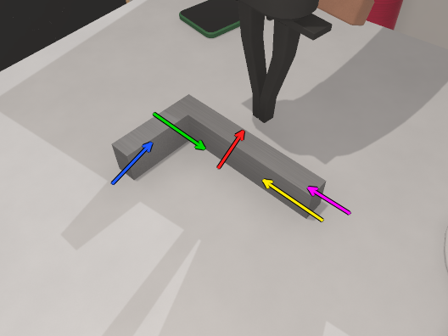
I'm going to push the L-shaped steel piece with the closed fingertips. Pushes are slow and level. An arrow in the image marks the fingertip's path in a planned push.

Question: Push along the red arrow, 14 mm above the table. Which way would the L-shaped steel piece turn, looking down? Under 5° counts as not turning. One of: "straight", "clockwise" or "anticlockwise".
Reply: anticlockwise
